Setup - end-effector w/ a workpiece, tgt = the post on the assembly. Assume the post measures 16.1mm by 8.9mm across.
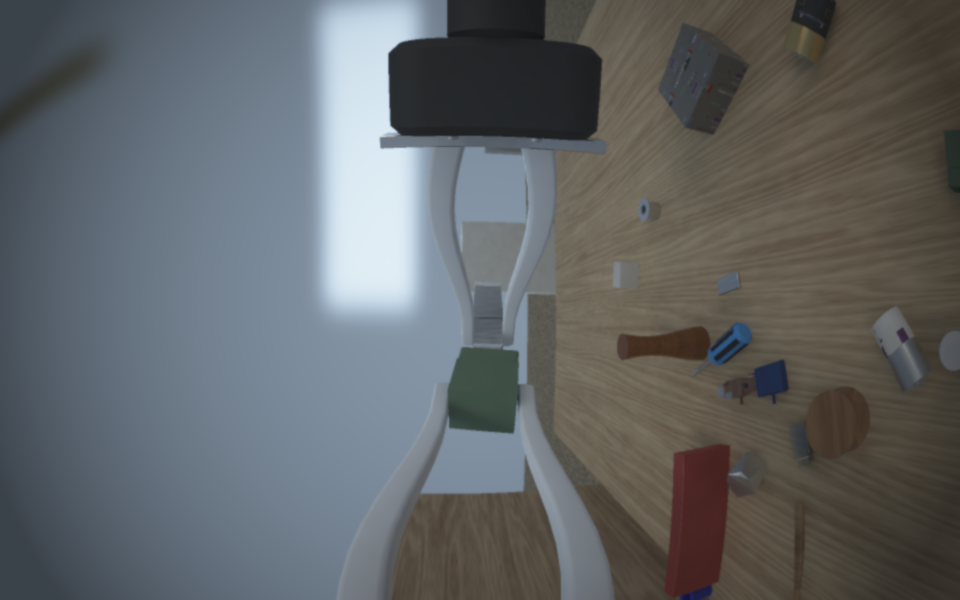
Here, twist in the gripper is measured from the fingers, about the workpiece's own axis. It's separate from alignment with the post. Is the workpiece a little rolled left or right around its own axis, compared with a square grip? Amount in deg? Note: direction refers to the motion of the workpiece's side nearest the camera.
Right, 1 degree
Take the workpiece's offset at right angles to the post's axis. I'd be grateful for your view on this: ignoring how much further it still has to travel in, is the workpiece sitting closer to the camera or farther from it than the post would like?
closer
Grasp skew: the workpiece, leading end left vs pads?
No
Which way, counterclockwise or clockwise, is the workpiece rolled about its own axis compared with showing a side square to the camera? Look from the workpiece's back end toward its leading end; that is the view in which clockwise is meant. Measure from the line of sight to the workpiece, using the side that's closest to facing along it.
Counterclockwise
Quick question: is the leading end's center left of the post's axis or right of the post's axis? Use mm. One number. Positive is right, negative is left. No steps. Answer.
1
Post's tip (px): (487, 352)
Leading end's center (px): (489, 365)
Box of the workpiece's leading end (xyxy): [460, 346, 519, 384]
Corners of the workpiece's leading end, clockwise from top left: (460, 346), (519, 350), (516, 384), (461, 379)
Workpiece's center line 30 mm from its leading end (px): (482, 407)
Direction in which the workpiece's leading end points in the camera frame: [0.11, -0.41, 0.91]
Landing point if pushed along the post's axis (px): (489, 337)
